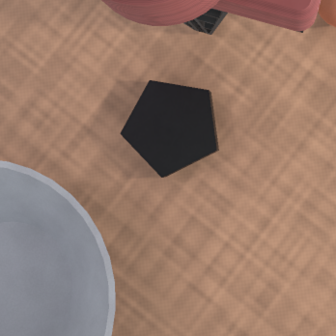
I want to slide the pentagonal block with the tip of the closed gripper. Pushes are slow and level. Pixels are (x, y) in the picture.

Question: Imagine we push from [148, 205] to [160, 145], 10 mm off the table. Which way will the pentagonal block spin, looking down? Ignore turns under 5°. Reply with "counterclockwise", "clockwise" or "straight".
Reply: straight
